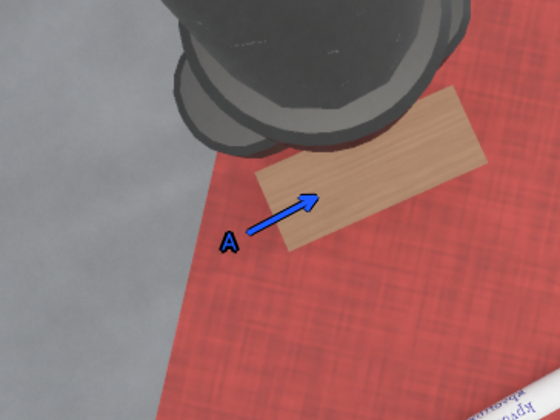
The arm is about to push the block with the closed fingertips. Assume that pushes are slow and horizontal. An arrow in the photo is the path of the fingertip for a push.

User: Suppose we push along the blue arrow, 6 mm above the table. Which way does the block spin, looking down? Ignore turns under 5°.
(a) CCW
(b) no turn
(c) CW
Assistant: b
